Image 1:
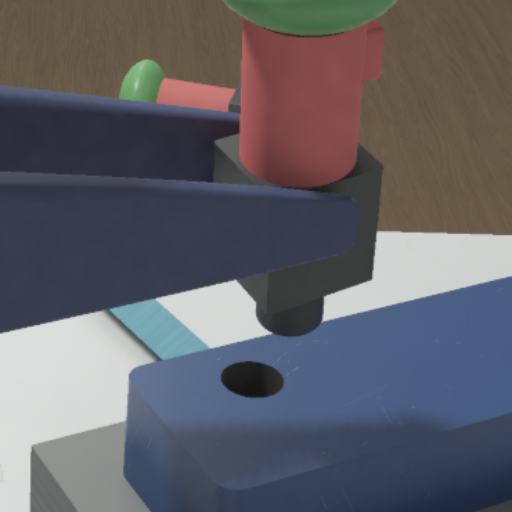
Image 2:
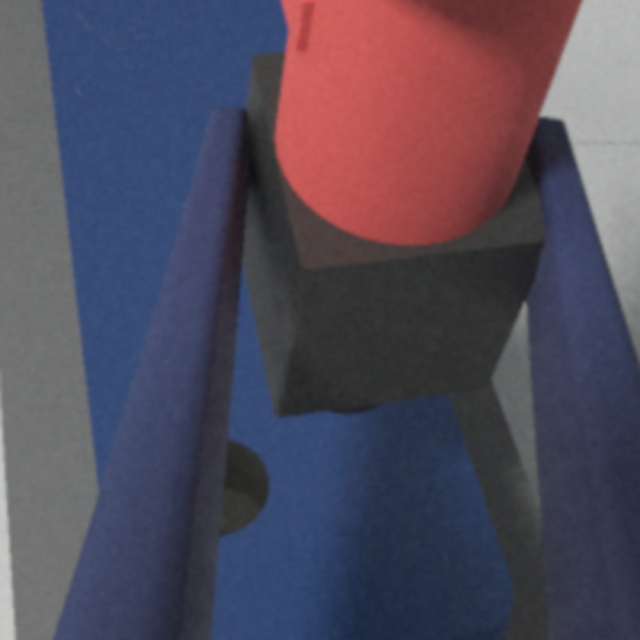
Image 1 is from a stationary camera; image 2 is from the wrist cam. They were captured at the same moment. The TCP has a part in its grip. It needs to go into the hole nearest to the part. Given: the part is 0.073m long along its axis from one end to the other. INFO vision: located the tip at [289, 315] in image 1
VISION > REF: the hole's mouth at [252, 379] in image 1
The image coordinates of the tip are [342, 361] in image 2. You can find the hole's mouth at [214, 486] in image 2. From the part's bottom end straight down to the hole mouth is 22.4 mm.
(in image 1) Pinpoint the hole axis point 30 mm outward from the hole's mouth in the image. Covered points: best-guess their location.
[267, 239]
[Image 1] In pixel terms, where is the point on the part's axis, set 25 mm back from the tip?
[295, 196]
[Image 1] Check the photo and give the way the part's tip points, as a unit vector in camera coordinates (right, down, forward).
[-0.01, 0.76, 0.65]
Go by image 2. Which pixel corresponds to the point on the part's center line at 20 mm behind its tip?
[372, 242]
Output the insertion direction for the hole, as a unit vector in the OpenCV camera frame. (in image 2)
[-0.02, 0.69, 0.72]
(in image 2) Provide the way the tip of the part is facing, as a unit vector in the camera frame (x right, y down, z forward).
[-0.12, 0.61, 0.78]
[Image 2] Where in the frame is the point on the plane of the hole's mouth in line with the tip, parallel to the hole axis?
[338, 484]
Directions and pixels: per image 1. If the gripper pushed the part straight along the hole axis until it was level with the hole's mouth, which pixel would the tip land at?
[276, 420]
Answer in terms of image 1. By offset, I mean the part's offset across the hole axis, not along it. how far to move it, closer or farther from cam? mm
farther, 12.2 mm
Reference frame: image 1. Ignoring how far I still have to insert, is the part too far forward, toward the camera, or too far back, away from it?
It's too far forward.
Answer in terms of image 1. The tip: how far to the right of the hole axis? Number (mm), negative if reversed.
5.2
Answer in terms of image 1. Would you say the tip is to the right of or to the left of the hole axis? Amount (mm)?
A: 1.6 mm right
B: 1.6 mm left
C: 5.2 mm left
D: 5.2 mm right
D
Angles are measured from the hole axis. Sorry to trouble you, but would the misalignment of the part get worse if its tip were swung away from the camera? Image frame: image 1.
Yes
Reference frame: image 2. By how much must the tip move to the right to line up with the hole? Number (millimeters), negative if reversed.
-13.2
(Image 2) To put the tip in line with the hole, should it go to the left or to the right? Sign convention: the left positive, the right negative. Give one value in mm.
13.2
